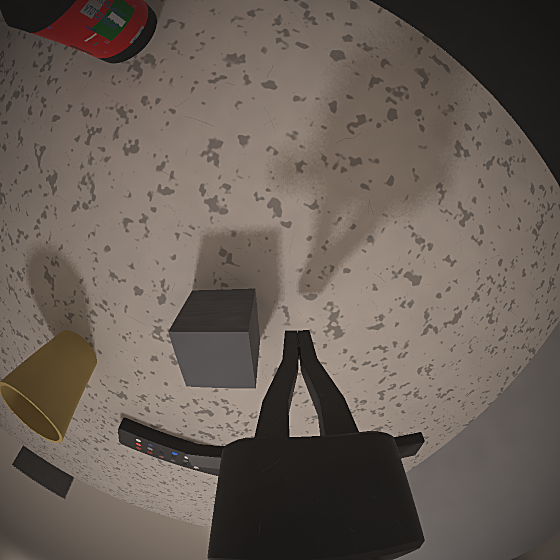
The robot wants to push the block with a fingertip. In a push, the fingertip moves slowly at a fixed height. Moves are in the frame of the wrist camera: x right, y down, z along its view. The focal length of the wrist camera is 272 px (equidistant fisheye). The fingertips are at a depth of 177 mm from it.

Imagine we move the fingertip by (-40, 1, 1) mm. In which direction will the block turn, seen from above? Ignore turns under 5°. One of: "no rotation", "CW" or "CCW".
no rotation
